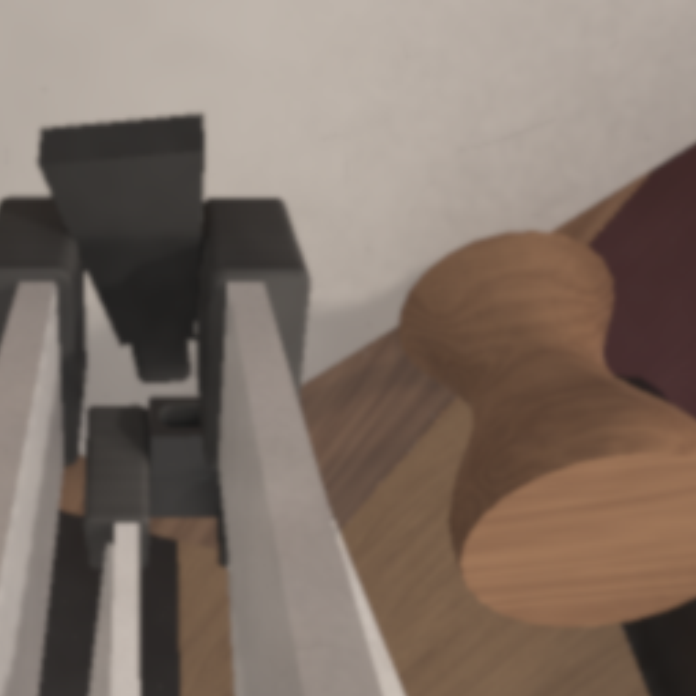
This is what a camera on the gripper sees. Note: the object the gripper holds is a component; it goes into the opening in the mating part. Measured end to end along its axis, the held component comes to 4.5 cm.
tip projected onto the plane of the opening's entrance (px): (162, 449)
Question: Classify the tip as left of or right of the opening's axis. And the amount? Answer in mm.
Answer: 3.7 mm left
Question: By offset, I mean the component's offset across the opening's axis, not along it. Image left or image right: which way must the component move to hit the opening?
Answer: Image right
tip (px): (164, 373)
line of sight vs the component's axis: 32°
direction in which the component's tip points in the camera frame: [0.12, 0.61, 0.79]
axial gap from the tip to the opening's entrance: 18.1 mm
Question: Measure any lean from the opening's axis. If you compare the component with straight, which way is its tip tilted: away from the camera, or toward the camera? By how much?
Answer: Away from the camera, 9 degrees
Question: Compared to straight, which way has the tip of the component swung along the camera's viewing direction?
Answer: Away from the camera
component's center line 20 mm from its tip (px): (148, 288)
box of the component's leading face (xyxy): [137, 362, 192, 384]
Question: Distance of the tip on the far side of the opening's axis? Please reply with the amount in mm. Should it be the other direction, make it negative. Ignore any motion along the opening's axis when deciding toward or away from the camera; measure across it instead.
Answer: -6.6
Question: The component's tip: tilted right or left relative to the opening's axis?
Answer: right
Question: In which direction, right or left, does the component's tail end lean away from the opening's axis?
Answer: left
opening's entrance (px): (187, 415)
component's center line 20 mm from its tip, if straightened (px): (167, 270)
